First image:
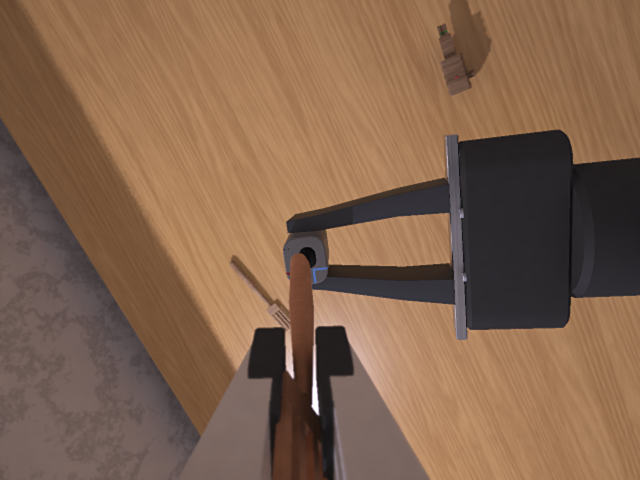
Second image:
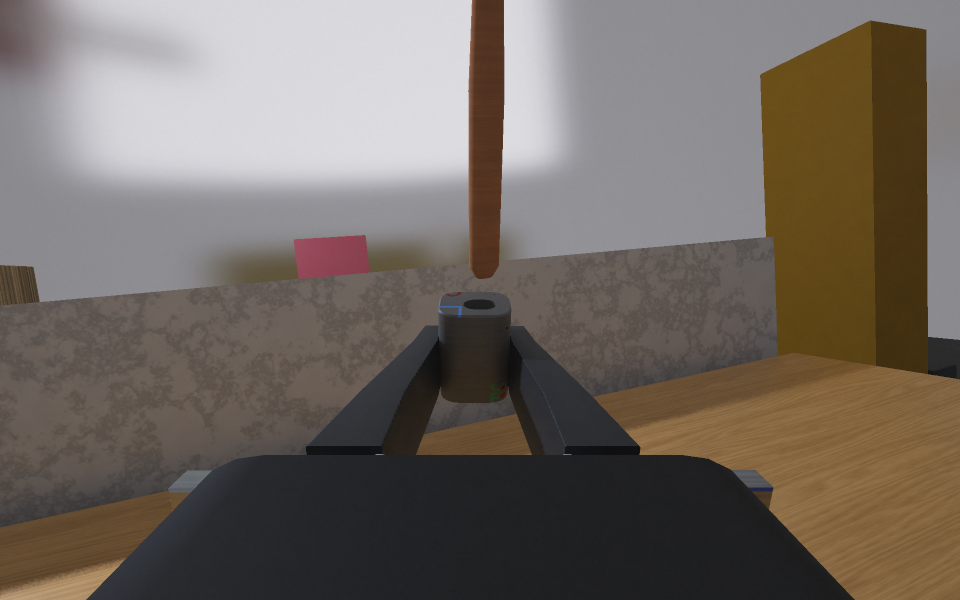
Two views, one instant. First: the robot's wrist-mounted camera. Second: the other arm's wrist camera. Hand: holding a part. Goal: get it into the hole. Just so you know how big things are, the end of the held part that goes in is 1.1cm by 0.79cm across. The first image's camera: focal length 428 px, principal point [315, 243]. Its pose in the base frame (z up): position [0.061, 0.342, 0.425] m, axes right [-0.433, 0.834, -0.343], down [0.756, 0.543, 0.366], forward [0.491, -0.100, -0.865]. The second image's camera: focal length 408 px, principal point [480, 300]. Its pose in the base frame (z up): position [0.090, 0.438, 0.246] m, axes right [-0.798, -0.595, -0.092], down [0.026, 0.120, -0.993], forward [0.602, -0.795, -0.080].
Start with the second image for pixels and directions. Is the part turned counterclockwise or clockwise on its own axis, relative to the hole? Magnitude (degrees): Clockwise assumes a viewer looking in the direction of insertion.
Counterclockwise, 23.4°
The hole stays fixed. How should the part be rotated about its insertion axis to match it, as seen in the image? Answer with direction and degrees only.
clockwise 23.4 degrees
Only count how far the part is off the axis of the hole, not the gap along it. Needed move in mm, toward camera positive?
3.0 mm
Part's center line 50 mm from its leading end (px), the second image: [486, 126]
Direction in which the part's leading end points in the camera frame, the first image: [-0.04, -0.24, 0.97]
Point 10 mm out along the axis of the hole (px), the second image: [480, 278]
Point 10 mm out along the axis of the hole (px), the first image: [306, 263]
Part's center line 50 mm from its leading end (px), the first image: [301, 296]
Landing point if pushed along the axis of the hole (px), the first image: [301, 255]
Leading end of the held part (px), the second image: [483, 275]
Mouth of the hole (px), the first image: [307, 257]
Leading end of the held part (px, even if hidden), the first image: [300, 261]
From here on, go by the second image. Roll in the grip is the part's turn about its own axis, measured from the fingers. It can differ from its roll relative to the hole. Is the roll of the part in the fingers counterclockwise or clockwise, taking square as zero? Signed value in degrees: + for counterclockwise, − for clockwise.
30.4
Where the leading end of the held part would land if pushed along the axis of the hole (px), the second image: [483, 301]
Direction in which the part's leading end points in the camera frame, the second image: [-0.01, 0.88, 0.47]
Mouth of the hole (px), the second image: [479, 304]
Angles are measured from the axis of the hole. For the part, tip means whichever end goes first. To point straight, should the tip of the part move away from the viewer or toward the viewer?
toward
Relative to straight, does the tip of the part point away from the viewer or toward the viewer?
away
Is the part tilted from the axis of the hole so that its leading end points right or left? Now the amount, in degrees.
0.0°
